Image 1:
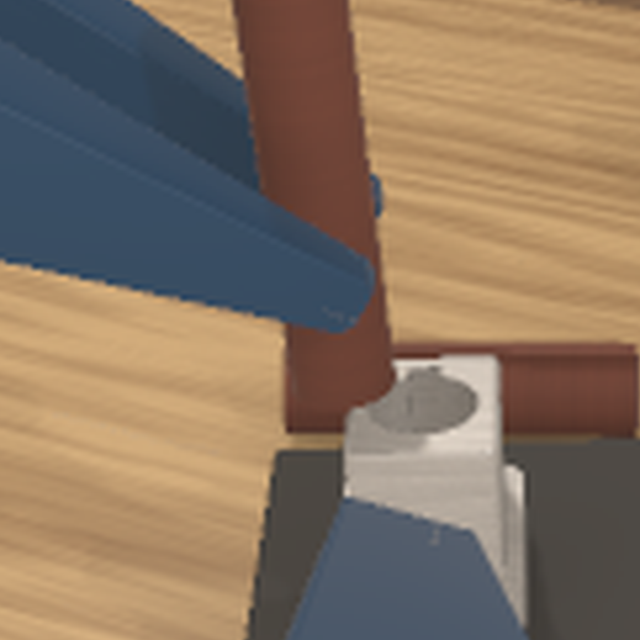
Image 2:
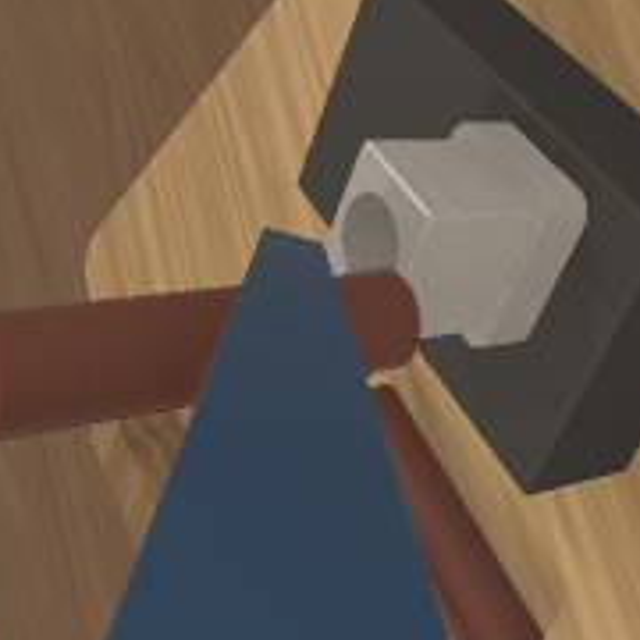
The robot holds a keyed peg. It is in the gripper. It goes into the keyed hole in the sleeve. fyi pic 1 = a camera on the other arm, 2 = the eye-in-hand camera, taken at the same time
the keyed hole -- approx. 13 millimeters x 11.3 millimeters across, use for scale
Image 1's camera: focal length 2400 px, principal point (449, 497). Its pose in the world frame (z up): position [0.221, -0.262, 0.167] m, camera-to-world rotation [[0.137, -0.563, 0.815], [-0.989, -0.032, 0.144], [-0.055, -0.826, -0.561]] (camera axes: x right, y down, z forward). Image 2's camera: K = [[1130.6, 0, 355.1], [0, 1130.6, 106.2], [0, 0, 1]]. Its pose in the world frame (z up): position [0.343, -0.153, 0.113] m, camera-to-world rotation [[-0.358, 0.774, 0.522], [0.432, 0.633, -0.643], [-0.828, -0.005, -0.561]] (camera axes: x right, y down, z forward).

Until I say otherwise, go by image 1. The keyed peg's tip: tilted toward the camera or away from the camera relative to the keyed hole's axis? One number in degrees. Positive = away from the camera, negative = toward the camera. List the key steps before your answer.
Tip at (344, 381)
30 mm back along its center line: (306, 114)
If it were straight, that would be at (319, 110)
The difference has a component of 3.0 px toward the camera
At about 4.51 px/mm, that's 3.0 / 4.51 = 0.7 mm
Its tail end leans asin(0.7 / 30) = 1° that way, so its tip points away from the camera
Final answer: +1
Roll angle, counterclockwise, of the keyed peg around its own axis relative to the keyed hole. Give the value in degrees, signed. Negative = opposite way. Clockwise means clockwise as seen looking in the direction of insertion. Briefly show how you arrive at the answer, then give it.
Across its tip, its midline runs from (292, 384) to (396, 378)
Matched to the keyed hole, that would run from (292, 384) to (396, 378)
So it's rolled about 0°
Final answer: 0
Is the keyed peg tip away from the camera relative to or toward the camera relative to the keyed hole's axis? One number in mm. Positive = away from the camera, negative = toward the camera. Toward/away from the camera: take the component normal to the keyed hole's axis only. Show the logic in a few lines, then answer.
Image 1: tip at (344, 381), keyed hole at (422, 404)
Image 2: tip at (389, 319), keyed hole at (369, 241)
Let g be the gap along the axis, d the offset away from image 1's camera, and s the offset to the right in image 1
s ≈ -7.7 mm
In image 1 it looks 2.9 mm out along the axis: 0.85 g + 0.53 d + 0.01 s = 2.9
In image 2 it looks 8.5 mm across the axis (down is positive): 0.81 d - 0.58 s = 8.5
Solving: g = 0.4 mm, d = 5.0 mm
Final answer: +5.0
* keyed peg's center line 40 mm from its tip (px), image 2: (34, 367)
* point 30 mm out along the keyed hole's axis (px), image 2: (118, 260)
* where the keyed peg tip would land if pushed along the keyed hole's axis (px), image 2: (392, 318)
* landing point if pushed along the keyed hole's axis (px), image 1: (344, 384)
